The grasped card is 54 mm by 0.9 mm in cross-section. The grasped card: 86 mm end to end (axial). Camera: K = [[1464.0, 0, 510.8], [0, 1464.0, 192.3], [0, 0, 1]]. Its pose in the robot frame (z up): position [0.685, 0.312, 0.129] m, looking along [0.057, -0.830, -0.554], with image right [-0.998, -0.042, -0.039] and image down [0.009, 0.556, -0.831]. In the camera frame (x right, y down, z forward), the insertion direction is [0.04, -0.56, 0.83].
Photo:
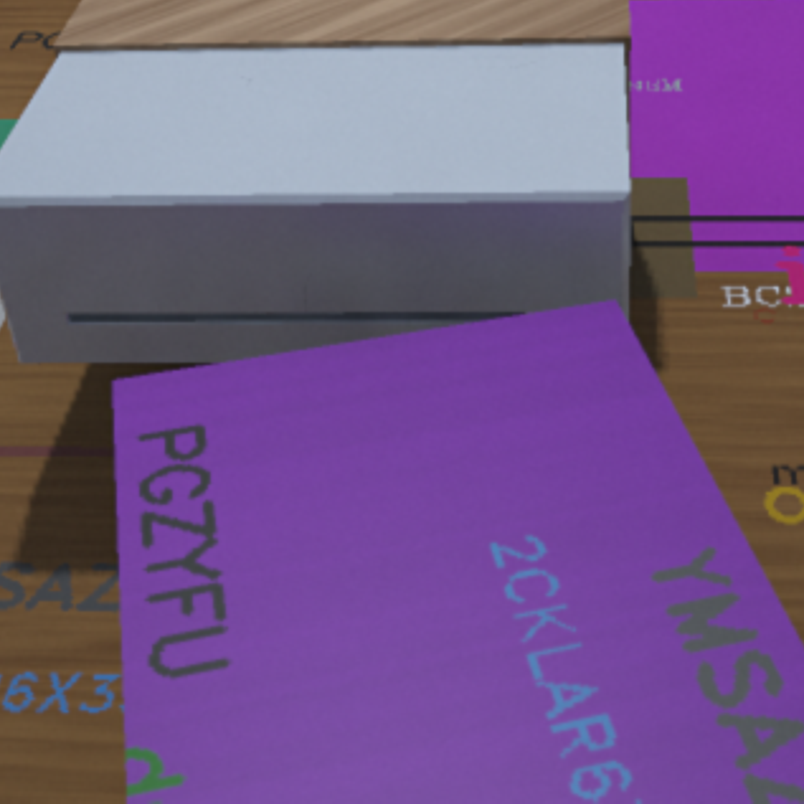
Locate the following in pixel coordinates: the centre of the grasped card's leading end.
(373, 340)
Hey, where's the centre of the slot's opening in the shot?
(293, 318)
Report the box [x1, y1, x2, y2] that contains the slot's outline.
[76, 313, 513, 323]
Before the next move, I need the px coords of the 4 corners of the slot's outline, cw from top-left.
(76, 315), (513, 313), (513, 321), (78, 323)
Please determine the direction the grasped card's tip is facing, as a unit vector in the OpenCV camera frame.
[-0.25, -0.50, 0.83]
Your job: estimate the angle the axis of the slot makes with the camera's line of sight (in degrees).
40°
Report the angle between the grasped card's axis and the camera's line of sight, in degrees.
38°
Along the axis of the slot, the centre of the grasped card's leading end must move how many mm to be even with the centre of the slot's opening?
15 mm
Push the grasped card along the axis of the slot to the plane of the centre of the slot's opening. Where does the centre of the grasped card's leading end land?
(388, 259)
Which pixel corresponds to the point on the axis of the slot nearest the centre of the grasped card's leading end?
(271, 401)
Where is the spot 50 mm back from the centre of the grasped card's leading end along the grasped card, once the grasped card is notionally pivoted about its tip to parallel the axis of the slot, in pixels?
(295, 750)
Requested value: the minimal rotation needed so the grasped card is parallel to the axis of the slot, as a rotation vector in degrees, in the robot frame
[-2, 0, -17]
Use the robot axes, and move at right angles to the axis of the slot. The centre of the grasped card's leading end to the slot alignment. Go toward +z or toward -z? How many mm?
-z, 9 mm
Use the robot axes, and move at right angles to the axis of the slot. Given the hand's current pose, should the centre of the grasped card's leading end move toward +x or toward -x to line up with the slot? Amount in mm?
+x, 12 mm
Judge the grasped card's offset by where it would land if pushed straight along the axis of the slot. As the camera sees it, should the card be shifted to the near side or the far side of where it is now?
the far side
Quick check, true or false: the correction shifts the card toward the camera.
False
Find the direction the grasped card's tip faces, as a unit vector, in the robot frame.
[0.29, -0.96, -0.03]
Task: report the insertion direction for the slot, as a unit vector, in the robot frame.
[0.00, -1.00, 0.00]
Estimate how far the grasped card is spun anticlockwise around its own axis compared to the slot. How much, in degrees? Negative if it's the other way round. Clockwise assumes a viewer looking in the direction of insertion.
-2
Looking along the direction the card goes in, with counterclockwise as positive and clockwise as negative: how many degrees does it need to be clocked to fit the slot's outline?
2°
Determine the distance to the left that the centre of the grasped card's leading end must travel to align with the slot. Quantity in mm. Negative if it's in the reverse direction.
9
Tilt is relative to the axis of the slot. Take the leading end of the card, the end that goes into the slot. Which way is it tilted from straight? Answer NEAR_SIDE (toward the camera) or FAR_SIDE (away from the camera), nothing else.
FAR_SIDE
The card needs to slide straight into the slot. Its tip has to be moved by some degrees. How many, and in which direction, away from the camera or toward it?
6 degrees, toward the camera.
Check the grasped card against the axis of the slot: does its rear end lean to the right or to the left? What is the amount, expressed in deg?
right, 16°
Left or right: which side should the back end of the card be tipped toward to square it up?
Left
